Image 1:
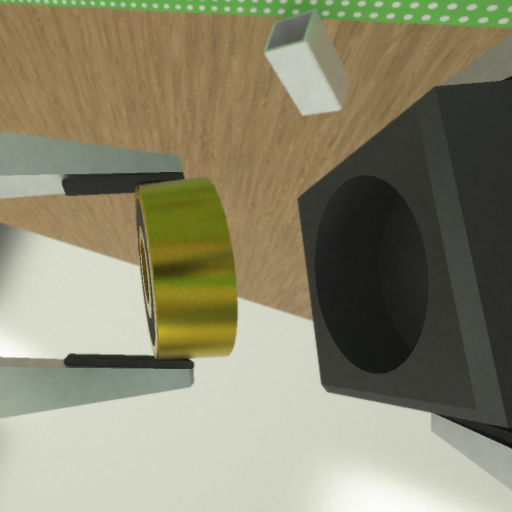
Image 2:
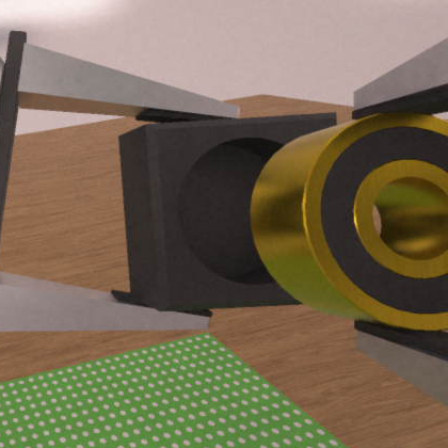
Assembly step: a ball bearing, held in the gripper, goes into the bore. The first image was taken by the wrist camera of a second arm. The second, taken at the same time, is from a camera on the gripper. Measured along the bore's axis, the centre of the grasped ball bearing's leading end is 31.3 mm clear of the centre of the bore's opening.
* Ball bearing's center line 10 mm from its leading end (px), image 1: [168, 269]
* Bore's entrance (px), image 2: [252, 210]
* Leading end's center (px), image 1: [211, 265]
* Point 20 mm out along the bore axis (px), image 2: [304, 210]
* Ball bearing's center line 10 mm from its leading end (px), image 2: [387, 219]
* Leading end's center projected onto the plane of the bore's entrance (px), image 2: [254, 218]
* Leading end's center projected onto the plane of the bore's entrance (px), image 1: [356, 263]
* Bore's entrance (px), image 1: [359, 273]
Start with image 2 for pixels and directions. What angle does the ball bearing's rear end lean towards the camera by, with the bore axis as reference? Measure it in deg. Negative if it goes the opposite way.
-1
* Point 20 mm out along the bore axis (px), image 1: [263, 274]
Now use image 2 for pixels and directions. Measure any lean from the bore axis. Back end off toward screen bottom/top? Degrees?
Toward screen top, 4°
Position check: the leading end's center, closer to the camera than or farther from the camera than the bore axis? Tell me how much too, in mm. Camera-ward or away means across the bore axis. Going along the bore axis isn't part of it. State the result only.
0.6 mm farther
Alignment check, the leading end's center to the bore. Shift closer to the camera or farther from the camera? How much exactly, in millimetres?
0.6 mm closer
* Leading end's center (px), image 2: [344, 221]
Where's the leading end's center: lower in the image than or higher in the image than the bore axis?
Lower
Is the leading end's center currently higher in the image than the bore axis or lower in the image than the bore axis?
Lower
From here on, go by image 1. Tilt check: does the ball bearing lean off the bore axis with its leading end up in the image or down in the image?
Up
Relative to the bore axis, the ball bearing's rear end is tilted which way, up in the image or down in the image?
Down
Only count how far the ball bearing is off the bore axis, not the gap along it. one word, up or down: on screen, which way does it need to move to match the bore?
down
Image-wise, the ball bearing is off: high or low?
High
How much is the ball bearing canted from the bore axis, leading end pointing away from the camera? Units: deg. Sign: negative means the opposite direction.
-1
